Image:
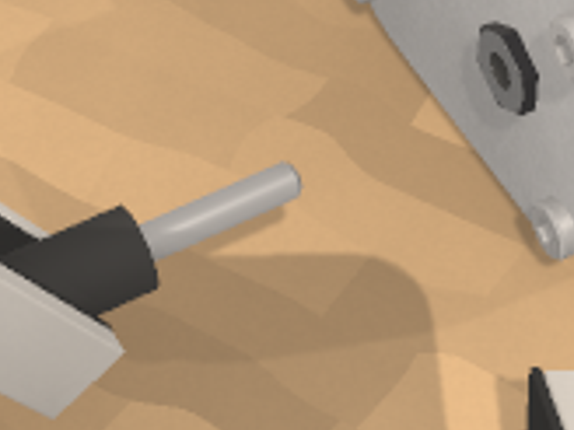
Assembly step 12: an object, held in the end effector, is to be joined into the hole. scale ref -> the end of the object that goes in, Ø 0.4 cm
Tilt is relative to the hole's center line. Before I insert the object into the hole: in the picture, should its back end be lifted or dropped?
Lifted
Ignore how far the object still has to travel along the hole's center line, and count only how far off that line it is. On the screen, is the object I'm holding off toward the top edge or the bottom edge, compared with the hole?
bottom
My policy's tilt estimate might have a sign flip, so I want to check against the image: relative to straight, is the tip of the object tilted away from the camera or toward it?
The tip is tilted away from the camera.
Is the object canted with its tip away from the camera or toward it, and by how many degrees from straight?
Tip away from the camera, 3°
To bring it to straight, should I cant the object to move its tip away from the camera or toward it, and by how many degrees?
Tip toward the camera, 3°
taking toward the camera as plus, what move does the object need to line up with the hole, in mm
+2.7 mm
